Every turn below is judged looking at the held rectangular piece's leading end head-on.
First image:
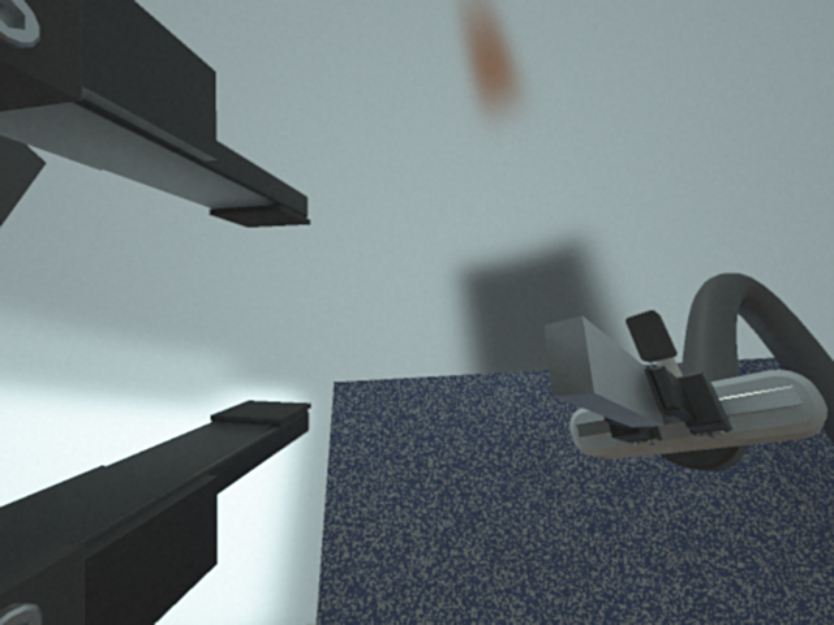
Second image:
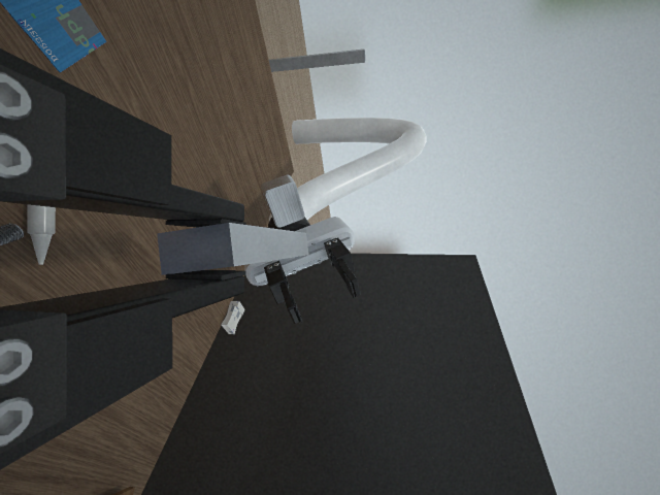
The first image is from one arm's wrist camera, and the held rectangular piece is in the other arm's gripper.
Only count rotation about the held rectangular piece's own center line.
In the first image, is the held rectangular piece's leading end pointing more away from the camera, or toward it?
Toward
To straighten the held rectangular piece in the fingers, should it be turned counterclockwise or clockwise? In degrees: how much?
7 degrees counterclockwise
